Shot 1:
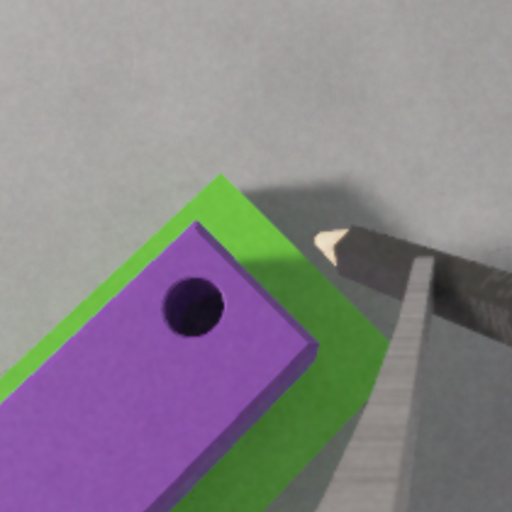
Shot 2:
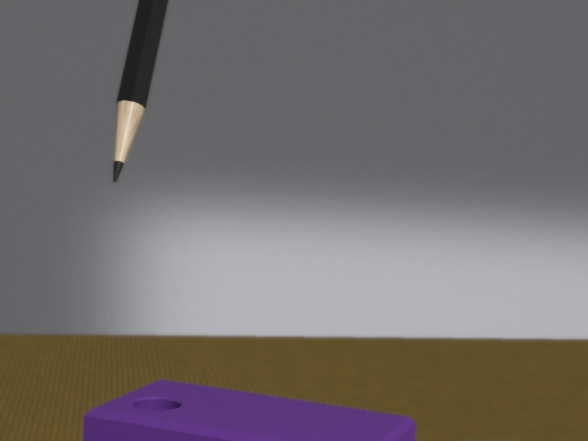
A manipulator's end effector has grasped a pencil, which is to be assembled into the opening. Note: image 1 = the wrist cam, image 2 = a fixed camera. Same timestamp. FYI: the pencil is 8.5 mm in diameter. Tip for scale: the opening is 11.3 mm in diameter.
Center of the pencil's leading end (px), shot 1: [312, 236]
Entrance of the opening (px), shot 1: [194, 306]
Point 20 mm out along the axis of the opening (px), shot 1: [185, 296]
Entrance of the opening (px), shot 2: [156, 403]
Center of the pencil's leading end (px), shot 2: [114, 181]
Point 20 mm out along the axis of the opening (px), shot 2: [159, 319]
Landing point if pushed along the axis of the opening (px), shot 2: [108, 381]
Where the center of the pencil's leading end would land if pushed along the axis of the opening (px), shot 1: [309, 273]
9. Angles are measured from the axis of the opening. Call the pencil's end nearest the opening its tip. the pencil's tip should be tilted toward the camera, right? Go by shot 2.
no
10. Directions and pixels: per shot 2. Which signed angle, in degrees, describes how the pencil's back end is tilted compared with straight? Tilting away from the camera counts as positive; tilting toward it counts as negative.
+22°
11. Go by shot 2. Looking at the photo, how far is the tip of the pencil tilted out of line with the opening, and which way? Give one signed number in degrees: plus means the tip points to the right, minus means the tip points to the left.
-9°
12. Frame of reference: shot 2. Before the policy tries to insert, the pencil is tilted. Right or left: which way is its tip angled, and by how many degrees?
Left, 9 degrees
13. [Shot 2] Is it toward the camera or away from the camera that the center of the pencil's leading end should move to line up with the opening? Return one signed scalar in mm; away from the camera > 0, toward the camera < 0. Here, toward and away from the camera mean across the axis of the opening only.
-19.7
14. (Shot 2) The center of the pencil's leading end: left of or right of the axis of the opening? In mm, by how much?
Left, 11.6 mm
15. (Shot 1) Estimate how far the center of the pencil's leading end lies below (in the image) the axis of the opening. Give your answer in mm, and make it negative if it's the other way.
-6.9
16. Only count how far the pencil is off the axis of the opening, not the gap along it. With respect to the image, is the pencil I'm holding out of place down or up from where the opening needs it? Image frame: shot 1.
up
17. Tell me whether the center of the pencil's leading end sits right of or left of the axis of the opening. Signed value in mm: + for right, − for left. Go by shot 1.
21.8
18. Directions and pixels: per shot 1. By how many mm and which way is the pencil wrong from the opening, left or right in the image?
21.8 mm right
